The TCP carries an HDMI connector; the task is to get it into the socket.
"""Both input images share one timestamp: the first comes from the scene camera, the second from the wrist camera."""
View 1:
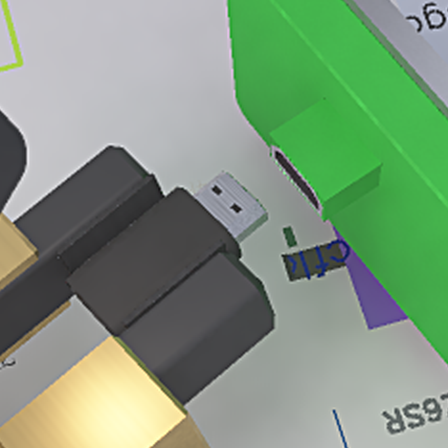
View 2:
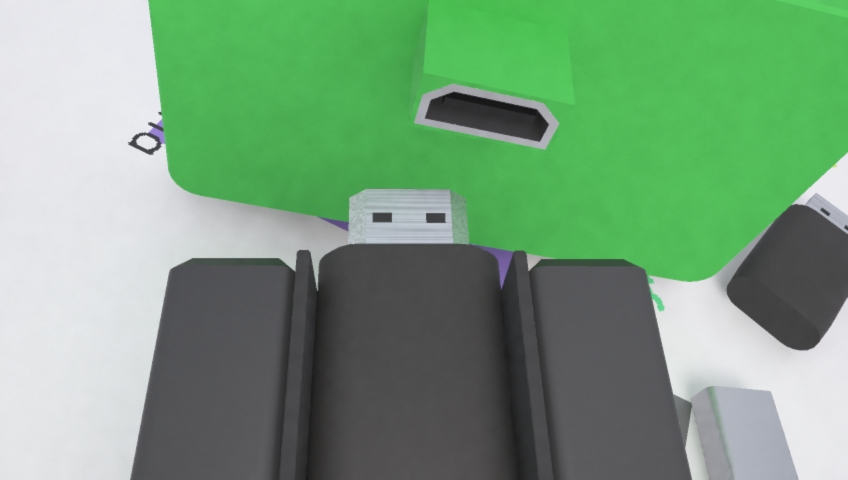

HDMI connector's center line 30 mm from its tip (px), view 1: [130, 287]
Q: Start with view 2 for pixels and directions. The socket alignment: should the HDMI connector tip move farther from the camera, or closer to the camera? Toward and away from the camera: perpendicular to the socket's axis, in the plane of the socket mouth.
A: Closer
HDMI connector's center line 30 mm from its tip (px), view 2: [412, 449]
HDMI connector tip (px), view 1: [245, 192]
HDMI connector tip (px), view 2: [407, 198]
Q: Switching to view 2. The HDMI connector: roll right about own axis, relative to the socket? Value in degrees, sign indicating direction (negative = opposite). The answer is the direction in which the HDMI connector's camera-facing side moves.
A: -10
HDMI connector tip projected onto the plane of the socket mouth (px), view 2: [411, 153]
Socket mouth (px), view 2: [489, 115]
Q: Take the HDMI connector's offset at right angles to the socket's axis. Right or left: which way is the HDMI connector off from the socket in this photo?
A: It's off to the left.
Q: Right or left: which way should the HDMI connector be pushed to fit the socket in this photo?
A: It should be pushed to the right.
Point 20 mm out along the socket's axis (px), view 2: [489, 254]
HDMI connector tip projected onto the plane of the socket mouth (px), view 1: [274, 172]
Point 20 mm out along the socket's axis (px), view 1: [211, 233]
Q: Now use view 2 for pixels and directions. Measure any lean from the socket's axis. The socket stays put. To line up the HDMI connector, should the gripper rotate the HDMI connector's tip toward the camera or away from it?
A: Rotate the tip 4° away from the camera.
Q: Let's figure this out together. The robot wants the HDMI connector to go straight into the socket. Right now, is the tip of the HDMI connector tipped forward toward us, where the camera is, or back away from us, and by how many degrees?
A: Forward toward us, 4 degrees.
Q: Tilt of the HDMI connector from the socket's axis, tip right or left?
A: Left
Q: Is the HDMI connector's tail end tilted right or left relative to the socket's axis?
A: Right
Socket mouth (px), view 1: [296, 177]
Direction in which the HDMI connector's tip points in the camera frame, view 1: [0.75, -0.65, 0.15]
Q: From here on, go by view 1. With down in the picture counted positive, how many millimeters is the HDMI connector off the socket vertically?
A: -3.2 mm
